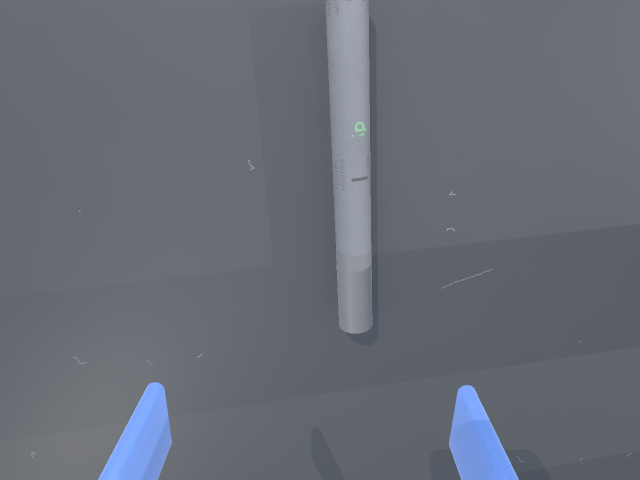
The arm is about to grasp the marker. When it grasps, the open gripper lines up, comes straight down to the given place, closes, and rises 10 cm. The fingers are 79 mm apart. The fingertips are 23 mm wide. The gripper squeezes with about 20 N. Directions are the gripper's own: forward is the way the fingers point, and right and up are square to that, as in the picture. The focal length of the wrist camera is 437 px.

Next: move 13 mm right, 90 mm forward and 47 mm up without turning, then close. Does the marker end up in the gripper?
Yes
